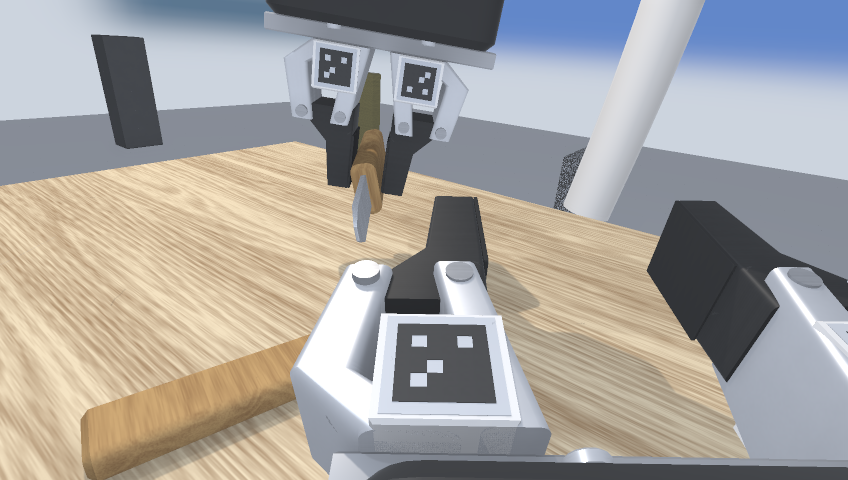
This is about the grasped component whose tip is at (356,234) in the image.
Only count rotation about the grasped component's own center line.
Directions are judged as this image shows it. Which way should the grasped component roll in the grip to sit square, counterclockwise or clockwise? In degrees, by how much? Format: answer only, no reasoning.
Clockwise, 16.4°
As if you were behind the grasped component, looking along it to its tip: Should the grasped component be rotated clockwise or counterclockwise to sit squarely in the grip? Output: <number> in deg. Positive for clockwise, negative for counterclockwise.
-16.4
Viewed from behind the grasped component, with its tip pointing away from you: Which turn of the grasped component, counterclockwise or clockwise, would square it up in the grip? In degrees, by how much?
Counterclockwise, 16.4°
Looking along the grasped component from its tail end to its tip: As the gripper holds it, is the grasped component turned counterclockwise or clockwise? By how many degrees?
Clockwise, 16.4°
